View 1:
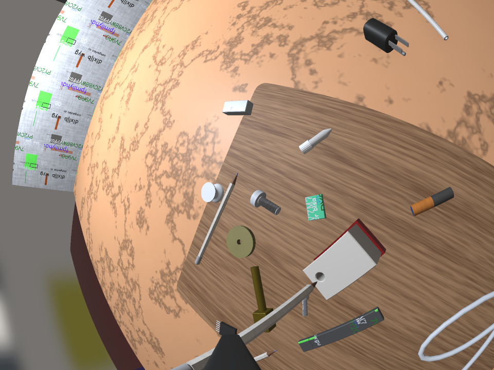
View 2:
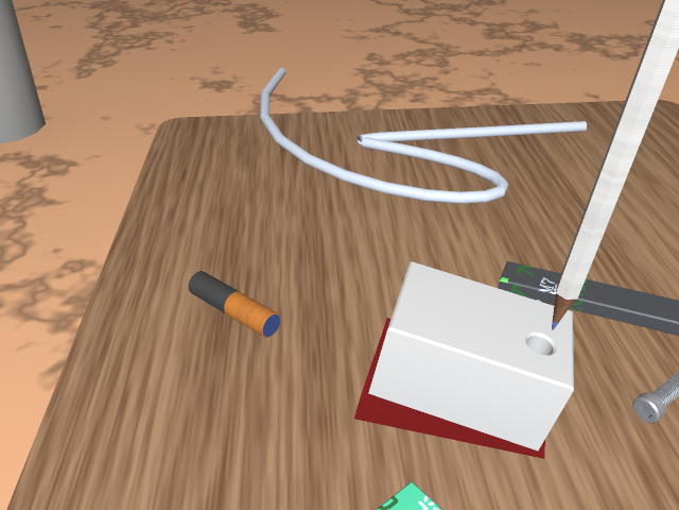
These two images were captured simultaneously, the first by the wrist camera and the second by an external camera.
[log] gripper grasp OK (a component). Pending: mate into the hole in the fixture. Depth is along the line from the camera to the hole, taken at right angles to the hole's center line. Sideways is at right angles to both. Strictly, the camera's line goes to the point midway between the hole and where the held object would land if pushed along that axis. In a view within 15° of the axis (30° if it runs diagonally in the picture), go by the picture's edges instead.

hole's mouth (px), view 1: [320, 277]
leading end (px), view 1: [317, 281]
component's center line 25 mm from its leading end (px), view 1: [304, 292]
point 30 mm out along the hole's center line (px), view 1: [304, 291]
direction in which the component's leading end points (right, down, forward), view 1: [0.63, 0.05, 0.77]
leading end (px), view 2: [552, 329]
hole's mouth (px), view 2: [540, 343]
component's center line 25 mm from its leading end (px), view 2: [577, 265]
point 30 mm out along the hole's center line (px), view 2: [578, 269]
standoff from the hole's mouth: 6 mm
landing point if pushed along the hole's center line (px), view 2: [545, 342]
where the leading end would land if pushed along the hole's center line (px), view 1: [319, 279]

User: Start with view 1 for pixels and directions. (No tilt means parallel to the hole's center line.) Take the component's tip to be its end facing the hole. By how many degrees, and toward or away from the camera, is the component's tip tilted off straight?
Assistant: 5.2 degrees, away from the camera.

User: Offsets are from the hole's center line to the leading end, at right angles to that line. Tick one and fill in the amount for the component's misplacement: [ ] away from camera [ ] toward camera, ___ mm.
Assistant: Away from camera, 2 mm

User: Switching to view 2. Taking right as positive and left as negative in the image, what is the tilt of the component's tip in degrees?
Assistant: 4.4°
